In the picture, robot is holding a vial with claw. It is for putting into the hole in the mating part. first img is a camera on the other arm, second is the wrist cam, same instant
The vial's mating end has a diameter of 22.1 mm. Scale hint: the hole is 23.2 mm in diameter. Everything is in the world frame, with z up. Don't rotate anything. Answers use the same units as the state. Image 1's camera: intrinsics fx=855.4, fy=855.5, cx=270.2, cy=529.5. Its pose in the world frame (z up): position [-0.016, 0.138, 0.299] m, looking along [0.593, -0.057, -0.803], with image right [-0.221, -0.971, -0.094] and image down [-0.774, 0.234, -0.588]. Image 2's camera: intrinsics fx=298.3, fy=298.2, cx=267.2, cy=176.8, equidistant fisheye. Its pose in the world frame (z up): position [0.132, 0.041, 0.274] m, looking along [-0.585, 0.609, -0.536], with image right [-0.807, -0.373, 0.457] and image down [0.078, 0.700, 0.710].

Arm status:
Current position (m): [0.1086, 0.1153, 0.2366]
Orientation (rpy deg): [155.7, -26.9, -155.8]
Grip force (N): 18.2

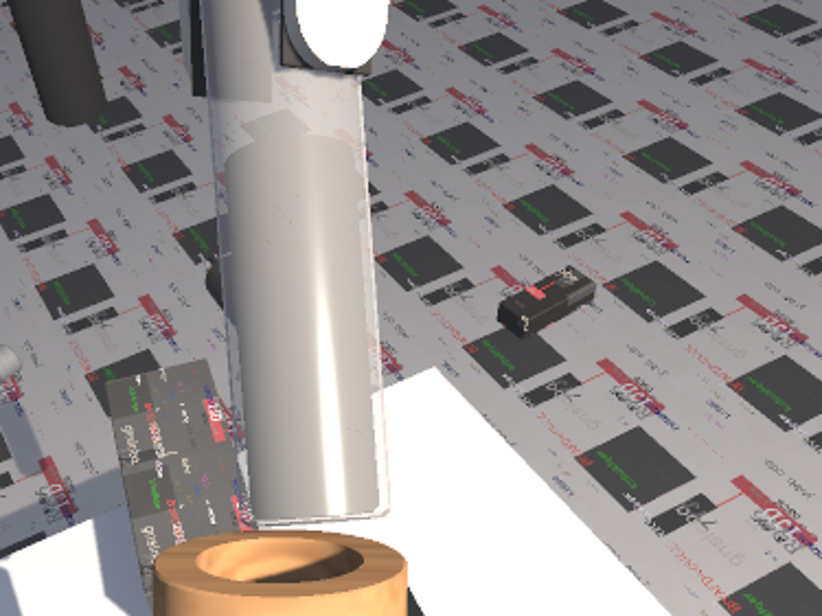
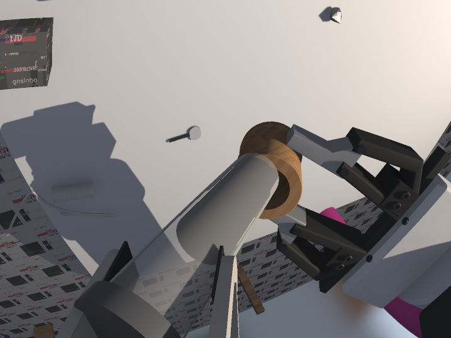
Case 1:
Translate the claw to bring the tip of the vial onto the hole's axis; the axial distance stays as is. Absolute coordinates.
[0.1039, 0.1214, 0.2421]

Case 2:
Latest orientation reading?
[155.7, -26.9, -155.8]
